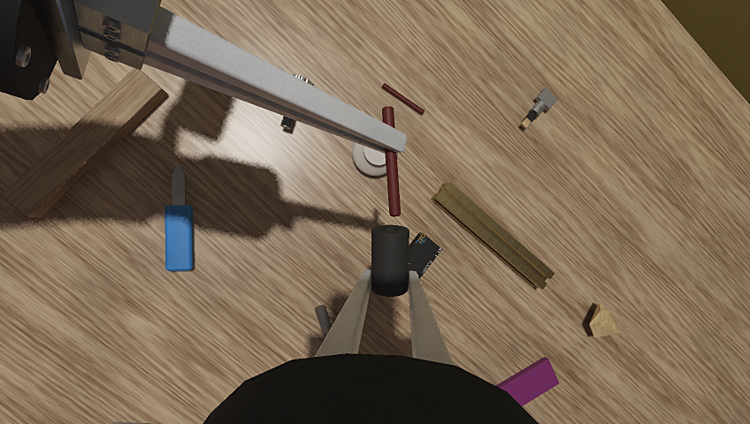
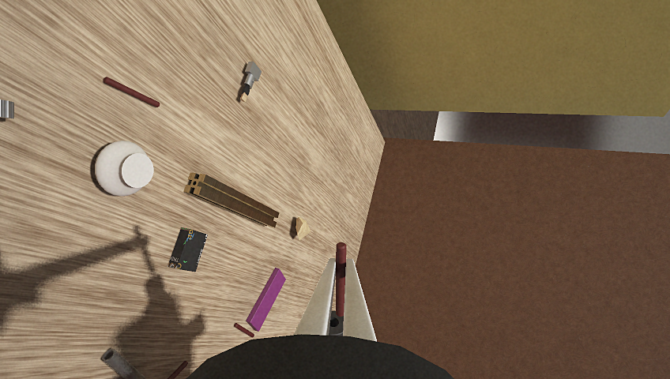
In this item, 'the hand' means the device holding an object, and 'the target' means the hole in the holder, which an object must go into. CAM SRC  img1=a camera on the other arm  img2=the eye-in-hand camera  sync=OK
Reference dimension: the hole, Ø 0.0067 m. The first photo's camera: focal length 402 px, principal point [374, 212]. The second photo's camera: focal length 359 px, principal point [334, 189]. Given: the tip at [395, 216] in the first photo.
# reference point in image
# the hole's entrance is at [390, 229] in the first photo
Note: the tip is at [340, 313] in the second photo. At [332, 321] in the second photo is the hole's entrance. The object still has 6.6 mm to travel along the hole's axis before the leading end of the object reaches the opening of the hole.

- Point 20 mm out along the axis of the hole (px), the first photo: [391, 184]
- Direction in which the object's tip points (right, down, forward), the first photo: [0.08, 0.99, 0.12]
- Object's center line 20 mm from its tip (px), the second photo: [340, 286]
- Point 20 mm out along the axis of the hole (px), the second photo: [337, 295]
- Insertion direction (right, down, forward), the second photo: [-0.12, 0.87, 0.47]
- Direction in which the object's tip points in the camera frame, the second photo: [0.00, 0.87, 0.48]
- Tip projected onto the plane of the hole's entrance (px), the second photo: [338, 322]
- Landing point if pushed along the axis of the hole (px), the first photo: [395, 230]
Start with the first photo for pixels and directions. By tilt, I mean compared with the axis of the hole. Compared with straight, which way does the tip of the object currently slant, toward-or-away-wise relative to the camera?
Toward the camera
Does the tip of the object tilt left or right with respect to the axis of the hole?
Right
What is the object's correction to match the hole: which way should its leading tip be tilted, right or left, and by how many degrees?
Left, 5 degrees
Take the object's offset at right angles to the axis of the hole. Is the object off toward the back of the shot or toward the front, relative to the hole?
Toward the front
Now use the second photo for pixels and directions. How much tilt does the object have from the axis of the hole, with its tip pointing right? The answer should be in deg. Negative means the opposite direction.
7
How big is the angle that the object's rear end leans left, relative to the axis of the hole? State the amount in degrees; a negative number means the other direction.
7
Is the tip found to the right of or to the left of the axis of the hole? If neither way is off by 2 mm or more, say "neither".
Right
